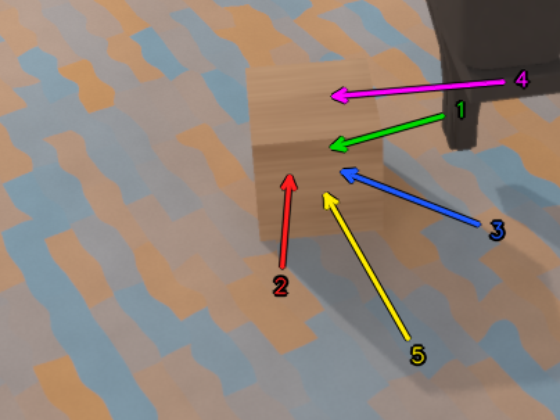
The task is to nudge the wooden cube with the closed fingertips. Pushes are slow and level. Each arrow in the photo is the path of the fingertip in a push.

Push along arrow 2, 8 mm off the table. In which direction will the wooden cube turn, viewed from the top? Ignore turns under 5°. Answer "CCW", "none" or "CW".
CW
